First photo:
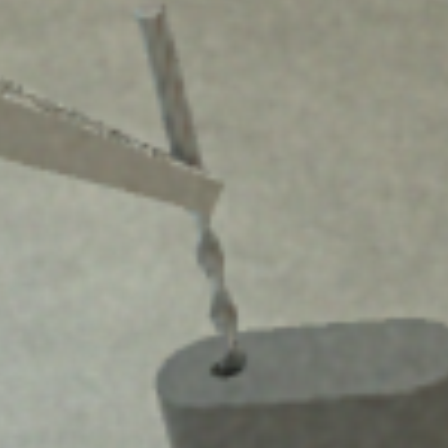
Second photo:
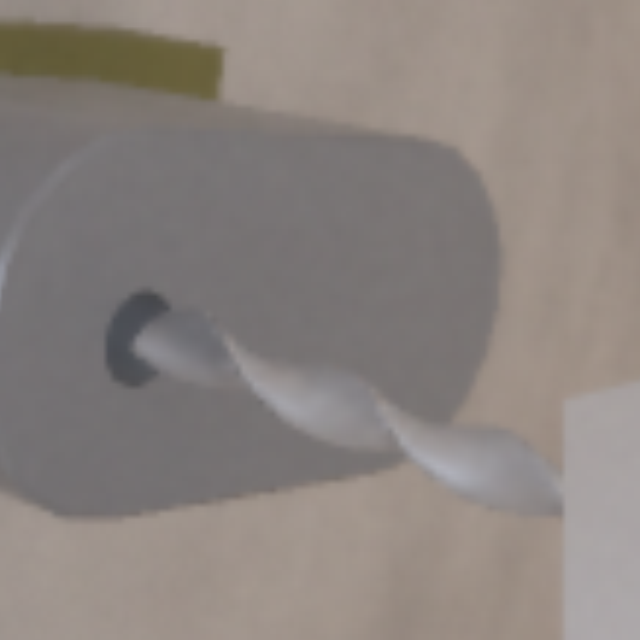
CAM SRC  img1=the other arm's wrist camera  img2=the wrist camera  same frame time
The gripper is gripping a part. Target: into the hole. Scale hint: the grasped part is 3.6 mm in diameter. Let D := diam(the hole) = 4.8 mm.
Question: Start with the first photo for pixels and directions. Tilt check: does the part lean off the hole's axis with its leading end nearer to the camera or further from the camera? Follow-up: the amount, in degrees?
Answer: 5.6° further

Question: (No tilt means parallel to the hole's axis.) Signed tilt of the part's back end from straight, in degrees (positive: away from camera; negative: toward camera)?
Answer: -5.6°

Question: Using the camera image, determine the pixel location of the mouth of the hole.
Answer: (227, 368)

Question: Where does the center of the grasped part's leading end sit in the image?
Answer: (234, 365)

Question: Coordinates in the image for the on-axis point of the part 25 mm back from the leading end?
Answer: (197, 204)

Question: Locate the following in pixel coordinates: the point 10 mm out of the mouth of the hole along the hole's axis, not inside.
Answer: (212, 303)

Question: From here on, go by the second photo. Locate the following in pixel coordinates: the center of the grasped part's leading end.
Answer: (157, 331)

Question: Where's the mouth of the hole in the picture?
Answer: (140, 339)

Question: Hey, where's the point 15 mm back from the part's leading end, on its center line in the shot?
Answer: (399, 429)

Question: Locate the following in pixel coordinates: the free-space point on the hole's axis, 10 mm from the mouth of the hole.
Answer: (295, 384)

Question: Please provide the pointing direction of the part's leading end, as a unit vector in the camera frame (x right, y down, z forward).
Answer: [-0.76, -0.27, 0.59]

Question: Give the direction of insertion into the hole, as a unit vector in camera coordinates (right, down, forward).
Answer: [-0.76, -0.18, 0.62]

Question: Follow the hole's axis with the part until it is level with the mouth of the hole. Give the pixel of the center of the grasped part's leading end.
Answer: (153, 330)

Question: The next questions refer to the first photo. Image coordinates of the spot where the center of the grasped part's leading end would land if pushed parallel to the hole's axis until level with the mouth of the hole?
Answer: (234, 366)

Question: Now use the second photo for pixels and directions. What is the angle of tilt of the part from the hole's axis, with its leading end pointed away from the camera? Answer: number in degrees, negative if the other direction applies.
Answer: -2.8
